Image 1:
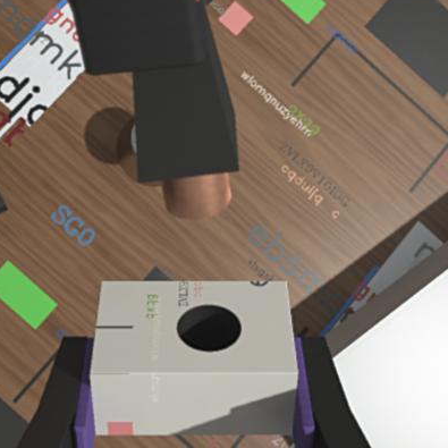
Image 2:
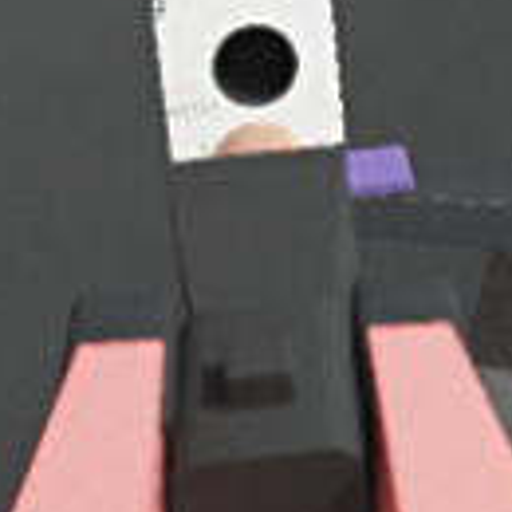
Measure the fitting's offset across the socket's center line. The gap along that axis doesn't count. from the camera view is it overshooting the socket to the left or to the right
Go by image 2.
to the left
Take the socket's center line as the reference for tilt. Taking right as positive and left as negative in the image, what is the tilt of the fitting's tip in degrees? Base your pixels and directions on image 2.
6.6°
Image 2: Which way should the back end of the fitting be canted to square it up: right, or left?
It should be canted right.
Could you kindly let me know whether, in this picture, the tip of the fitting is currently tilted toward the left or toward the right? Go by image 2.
The tip is tilted toward the right.
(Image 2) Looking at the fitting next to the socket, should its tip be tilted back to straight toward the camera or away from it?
Its tip should be tilted back away from the camera.
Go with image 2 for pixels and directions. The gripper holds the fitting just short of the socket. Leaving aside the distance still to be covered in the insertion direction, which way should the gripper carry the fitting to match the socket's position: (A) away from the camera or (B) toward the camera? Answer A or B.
B
